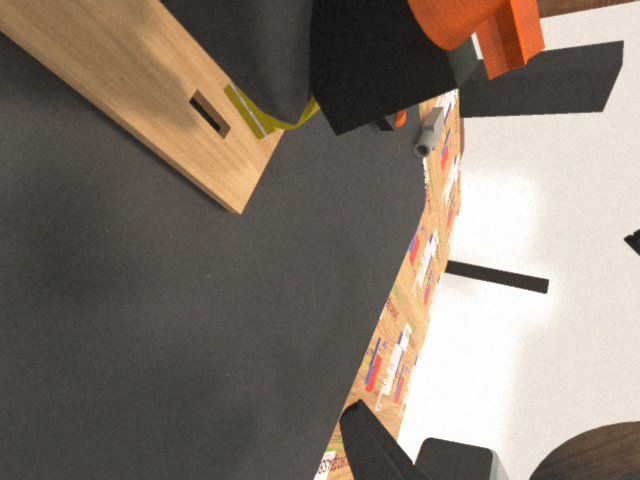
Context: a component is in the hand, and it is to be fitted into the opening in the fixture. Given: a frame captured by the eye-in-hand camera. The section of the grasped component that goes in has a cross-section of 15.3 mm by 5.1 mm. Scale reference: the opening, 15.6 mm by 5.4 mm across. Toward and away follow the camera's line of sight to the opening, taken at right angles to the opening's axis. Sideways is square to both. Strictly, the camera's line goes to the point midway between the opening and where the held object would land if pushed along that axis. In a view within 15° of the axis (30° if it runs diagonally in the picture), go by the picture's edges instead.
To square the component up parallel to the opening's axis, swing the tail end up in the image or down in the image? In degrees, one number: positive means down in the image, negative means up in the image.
15.4
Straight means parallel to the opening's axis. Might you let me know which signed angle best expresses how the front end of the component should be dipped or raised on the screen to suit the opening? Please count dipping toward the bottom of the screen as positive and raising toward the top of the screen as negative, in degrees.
-15.4°
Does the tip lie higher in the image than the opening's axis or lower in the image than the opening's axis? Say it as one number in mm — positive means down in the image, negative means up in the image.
-0.3
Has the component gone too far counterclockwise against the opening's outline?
No
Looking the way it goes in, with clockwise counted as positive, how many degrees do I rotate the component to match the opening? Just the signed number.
-18.6
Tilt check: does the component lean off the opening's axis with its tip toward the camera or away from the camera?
Away
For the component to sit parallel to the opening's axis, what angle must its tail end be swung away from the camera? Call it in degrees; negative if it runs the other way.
14.2
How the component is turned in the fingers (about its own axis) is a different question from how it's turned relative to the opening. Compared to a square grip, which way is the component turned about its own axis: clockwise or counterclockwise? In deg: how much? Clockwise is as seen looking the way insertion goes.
Clockwise, 18.6°
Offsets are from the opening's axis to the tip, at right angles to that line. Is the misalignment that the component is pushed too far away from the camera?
No
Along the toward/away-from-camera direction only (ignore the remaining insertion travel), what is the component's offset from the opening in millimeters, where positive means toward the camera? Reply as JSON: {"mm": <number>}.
{"mm": 1.6}
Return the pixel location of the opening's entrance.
[211, 115]
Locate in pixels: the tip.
[247, 111]
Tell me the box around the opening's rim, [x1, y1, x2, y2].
[188, 88, 231, 139]
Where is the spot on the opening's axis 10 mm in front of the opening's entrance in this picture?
[233, 114]
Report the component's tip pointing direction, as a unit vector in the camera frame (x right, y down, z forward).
[-0.63, -0.01, 0.78]
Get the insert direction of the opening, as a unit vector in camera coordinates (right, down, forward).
[-0.83, -0.17, 0.52]
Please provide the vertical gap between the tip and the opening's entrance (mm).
17.6 mm
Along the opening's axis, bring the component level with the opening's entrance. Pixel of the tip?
[207, 115]
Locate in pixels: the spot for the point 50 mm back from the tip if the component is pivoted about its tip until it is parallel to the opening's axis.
[431, 97]
